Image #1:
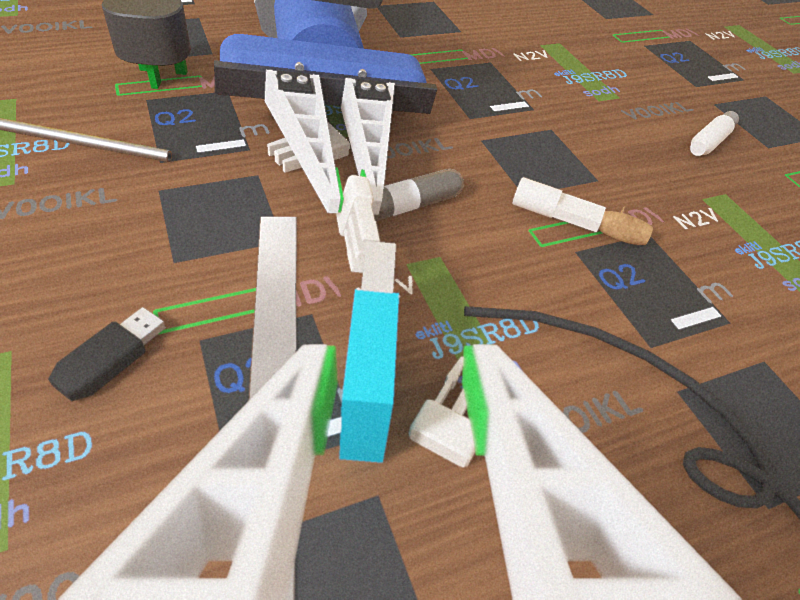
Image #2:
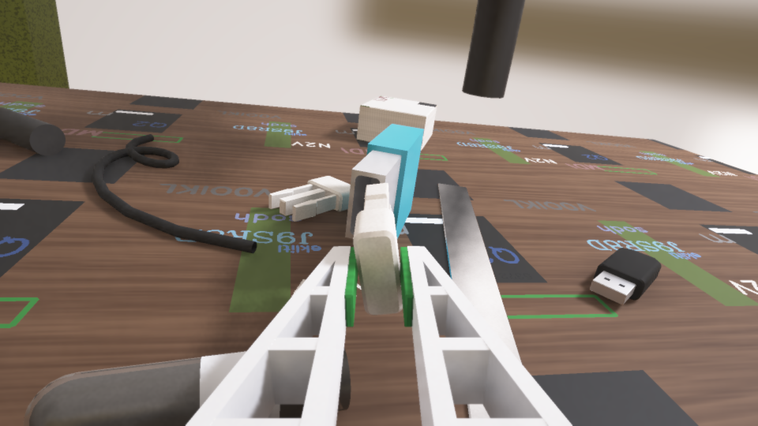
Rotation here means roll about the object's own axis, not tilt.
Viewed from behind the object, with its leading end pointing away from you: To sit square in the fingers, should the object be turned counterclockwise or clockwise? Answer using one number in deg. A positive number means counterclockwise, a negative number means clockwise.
-7
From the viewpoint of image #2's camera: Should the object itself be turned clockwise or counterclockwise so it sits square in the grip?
clockwise
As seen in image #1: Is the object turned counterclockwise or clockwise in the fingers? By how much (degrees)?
7° clockwise
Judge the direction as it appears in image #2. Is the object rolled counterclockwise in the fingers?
yes
